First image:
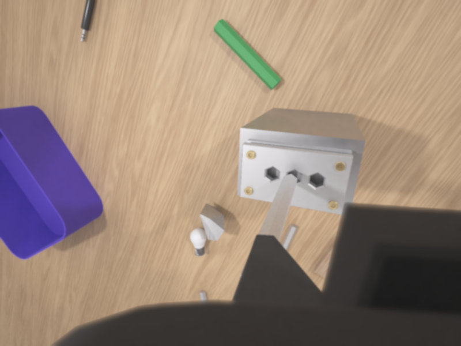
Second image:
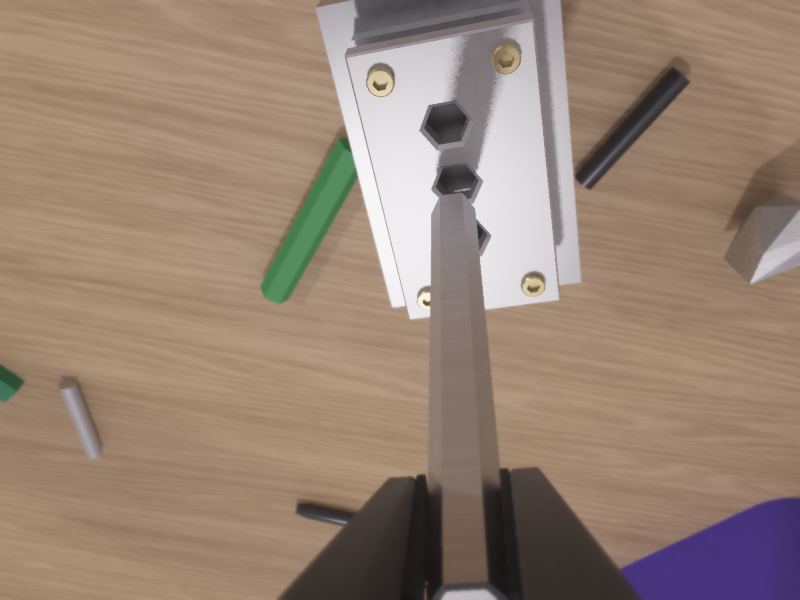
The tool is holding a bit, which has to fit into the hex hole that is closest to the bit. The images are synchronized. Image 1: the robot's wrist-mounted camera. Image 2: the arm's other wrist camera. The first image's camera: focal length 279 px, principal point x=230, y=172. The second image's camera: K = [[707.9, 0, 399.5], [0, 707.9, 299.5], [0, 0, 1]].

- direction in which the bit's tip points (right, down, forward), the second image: [0.04, -0.57, 0.82]

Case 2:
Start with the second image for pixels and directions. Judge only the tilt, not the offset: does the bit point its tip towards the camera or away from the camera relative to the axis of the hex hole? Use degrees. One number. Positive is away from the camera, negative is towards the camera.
0
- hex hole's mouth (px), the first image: x=293, y=177
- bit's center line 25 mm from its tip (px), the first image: x=282, y=200
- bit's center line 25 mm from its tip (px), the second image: x=456, y=283
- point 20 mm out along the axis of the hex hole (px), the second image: x=457, y=236

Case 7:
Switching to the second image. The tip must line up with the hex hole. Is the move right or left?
right
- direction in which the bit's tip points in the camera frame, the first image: [0.32, -0.34, 0.88]

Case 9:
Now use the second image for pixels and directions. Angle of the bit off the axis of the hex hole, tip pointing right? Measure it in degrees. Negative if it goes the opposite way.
-1
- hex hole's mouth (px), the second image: x=457, y=185
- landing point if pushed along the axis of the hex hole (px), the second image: x=453, y=191
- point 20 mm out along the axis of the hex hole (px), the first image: x=289, y=191

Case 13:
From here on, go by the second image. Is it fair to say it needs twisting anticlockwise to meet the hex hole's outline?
Yes

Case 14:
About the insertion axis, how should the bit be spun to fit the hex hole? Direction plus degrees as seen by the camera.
CCW 3°
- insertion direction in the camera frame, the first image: [0.32, -0.32, 0.89]
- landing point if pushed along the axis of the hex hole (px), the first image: x=291, y=175

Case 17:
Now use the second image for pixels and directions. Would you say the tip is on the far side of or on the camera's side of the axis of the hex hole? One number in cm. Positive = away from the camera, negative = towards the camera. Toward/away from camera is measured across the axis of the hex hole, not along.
0.1
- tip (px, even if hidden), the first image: x=290, y=180
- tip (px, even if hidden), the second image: x=453, y=209
